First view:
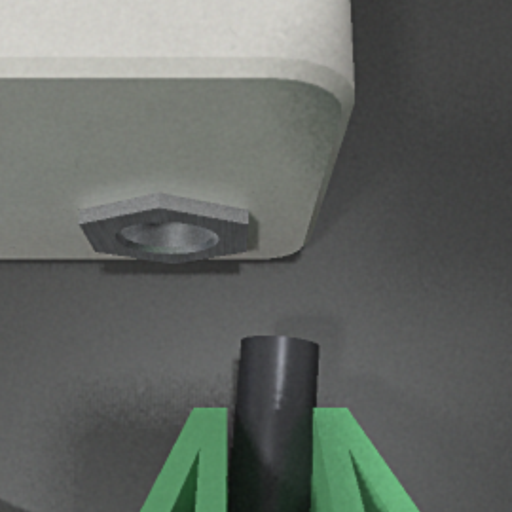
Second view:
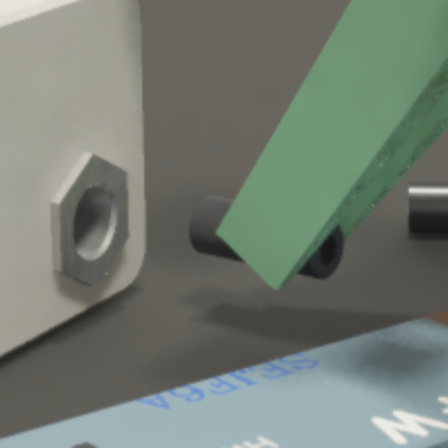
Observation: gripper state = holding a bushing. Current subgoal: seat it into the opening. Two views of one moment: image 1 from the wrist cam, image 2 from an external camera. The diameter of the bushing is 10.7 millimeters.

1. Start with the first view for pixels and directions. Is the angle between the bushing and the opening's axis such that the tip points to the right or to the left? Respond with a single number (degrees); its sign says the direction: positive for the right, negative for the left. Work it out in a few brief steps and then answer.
Tip at (280, 343)
20 mm back along its center line: (269, 497)
If it were straight, that would be at (282, 497)
The difference has a component of 13.6 px to the left
At about 7.78 px/mm, that's 13.6 / 7.78 = 1.7 mm
Its rear end leans asin(1.7 / 20) = 5° that way, so its tip points to the right
Answer: 5

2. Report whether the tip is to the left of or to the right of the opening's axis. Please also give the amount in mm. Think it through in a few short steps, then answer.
Tip at (280, 343), opening at (167, 238)
Gap along the axis ≈ 13.9 mm
Pushed straight in, it lands at (278, 245)
Its miss has a component of 111.3 px to the right
Scale that way ≈ 7.21 px/mm
Offset = 111.3 / 7.21 = 15.4 mm
Answer: 15.4 mm right

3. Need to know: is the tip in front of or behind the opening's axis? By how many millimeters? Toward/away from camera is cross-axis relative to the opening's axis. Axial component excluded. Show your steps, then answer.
The first view: tip at (280, 343), opening at (167, 238)
The second view: tip at (206, 224), opening at (95, 221)
Let g be the gap along the axis, d the offset away from the first view's camera, and s the offset to the right in the first view
s ≈ 15.4 mm
In the first view it looks 13.8 mm out along the axis: 0.95 g + 0.3 d - 0.02 s = 13.8
In the second view it looks -2.9 mm across the axis (down is positive): 0.94 d - 0.35 s = -2.9
Solving: g = 14.0 mm, d = 2.6 mm
Answer: 2.6 mm behind

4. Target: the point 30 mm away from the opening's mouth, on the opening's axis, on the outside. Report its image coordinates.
(161, 465)

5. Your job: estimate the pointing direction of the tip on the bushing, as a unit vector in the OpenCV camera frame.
[0.09, -0.96, 0.27]

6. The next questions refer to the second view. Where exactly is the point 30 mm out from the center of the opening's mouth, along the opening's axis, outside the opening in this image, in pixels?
(239, 246)

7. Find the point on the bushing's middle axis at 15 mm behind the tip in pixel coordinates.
(274, 238)

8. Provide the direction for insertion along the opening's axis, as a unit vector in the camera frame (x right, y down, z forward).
[-0.87, -0.13, 0.47]

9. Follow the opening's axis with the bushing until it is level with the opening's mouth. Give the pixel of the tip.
(141, 213)

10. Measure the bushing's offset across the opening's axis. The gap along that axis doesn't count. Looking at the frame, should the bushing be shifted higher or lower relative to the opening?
Lower

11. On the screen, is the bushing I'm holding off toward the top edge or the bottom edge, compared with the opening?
top
